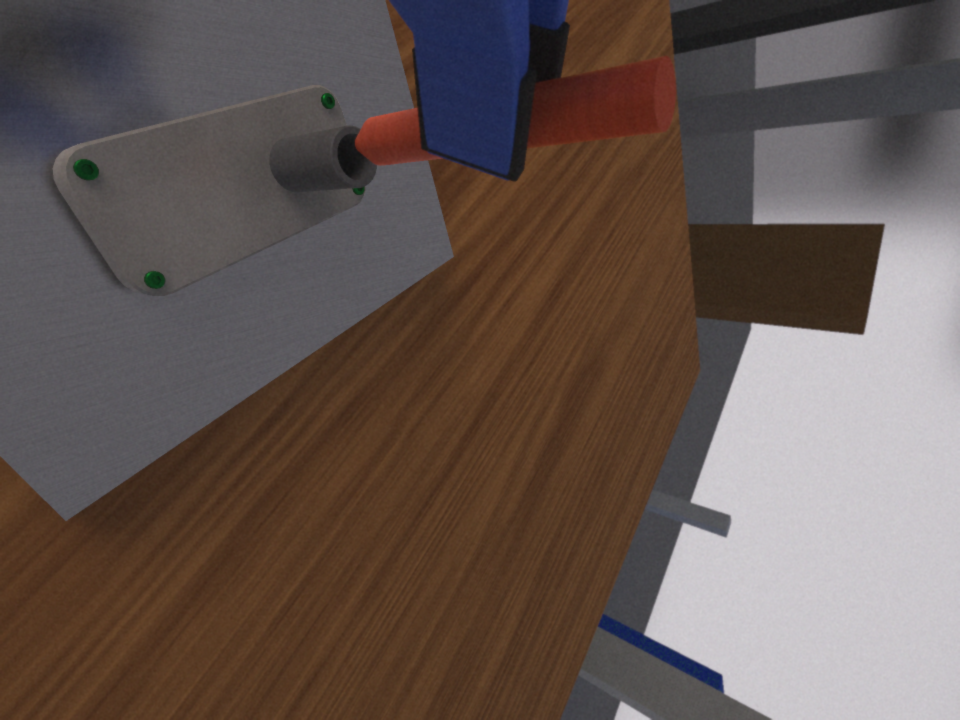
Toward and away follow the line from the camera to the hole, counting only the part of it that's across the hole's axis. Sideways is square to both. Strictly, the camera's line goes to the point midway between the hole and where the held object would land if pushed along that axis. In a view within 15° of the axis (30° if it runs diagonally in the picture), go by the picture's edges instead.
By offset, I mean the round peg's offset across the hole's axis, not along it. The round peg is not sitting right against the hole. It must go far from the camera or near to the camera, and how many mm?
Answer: Far from the camera, by 2 mm.

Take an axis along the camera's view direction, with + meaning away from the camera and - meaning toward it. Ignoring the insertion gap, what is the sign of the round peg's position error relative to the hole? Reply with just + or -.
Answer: -

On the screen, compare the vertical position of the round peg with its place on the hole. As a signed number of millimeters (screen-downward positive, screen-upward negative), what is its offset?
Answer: -3 mm
